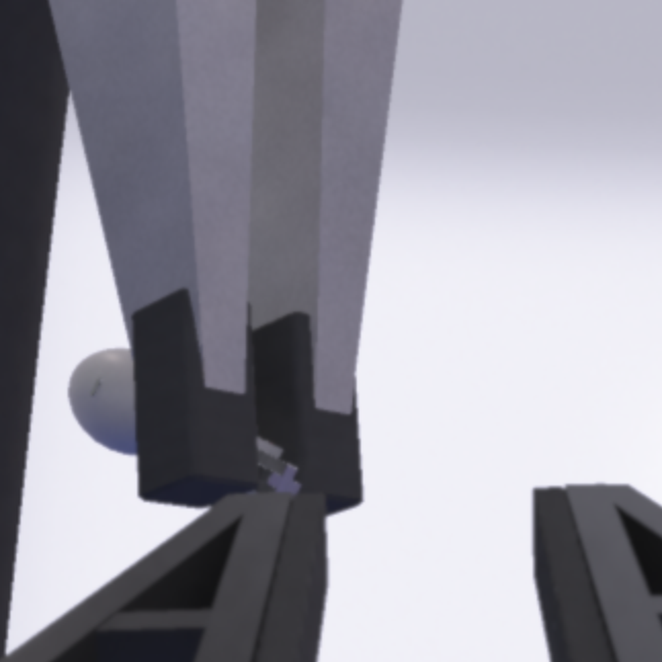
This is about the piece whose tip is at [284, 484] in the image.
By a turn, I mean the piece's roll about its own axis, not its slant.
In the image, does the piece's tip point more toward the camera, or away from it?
Toward

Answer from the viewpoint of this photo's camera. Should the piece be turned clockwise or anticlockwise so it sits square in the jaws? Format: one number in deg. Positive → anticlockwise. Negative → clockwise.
12

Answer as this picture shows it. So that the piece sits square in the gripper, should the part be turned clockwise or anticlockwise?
Anticlockwise
